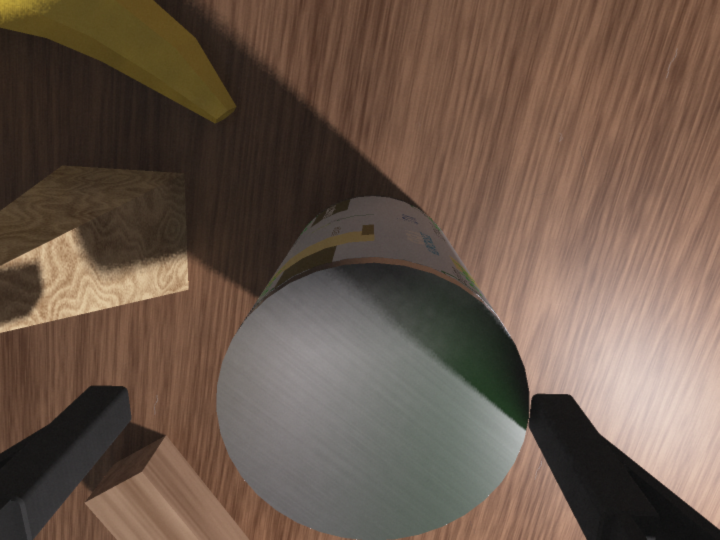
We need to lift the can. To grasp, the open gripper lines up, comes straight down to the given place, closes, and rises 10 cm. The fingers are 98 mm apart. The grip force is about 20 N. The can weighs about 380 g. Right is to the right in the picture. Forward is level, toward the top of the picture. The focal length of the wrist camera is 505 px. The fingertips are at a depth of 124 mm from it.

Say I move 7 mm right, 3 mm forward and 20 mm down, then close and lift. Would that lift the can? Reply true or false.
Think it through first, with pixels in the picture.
Open fingertips: (187, 356) and (535, 362)
Their height above the table: 86 mm
Way in: clear.
The fingers overlap it by 24 mm from their tips.
Width at the pads: 74 mm
Once gripped, the pads press on it head-on.
Weight: about 380 g
Center of mass: (372, 324), 2 mm horizontally from the middle of where it's gripped
The pads can hold that.
Answer: true
